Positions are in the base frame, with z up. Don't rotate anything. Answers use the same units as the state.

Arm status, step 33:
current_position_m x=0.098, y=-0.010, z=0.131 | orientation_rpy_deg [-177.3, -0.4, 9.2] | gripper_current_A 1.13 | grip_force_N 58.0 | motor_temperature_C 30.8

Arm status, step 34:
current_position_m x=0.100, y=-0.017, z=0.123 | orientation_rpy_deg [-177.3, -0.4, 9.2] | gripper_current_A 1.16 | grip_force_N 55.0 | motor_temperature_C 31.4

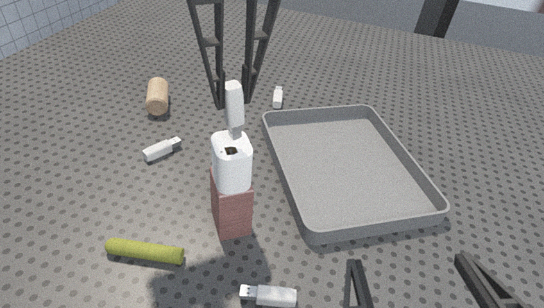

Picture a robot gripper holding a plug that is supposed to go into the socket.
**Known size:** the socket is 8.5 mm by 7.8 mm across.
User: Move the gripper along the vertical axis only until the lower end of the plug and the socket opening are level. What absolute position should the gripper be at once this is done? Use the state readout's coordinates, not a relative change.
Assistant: x=0.100, y=-0.017, z=0.113
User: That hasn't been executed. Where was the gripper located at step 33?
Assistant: x=0.098, y=-0.010, z=0.131
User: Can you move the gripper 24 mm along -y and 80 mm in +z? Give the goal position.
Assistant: x=0.100, y=-0.041, z=0.203
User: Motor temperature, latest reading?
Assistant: 31.4 C
